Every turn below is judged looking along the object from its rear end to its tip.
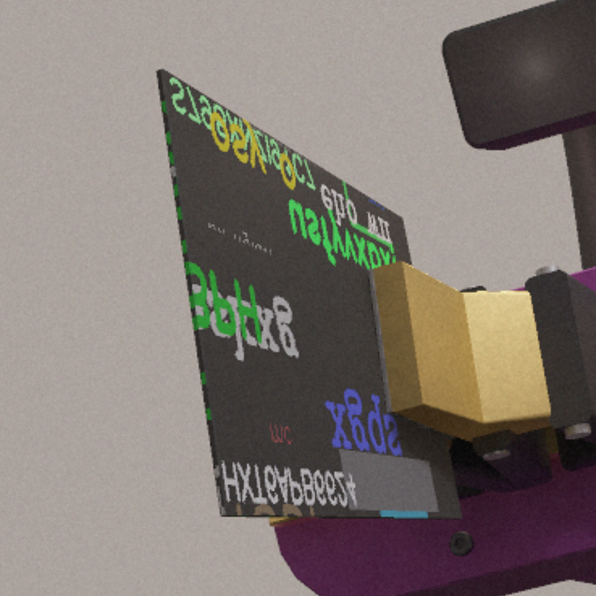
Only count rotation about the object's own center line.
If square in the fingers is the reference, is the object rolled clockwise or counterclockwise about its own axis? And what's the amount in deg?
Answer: 1° clockwise
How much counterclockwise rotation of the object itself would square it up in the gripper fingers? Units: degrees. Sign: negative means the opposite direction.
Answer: 1
